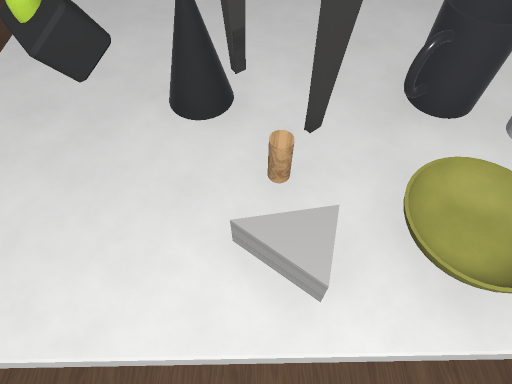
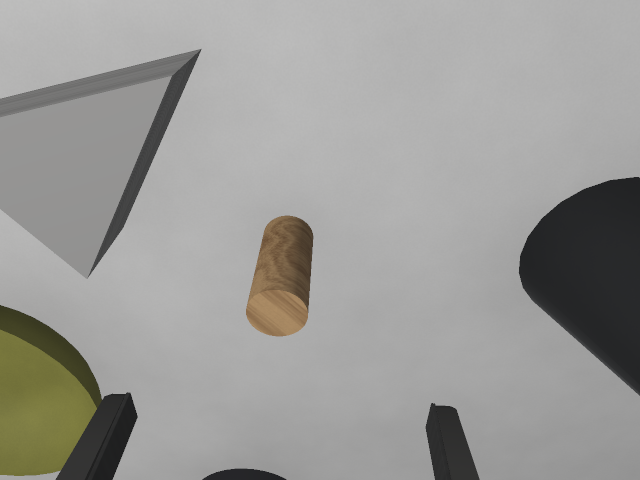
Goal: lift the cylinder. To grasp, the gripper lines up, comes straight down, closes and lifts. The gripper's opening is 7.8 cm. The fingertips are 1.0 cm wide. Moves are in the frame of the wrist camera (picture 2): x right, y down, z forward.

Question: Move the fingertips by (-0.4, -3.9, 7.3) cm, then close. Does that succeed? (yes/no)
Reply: yes

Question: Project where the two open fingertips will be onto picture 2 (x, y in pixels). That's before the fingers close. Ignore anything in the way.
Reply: (193, 251) and (378, 258)
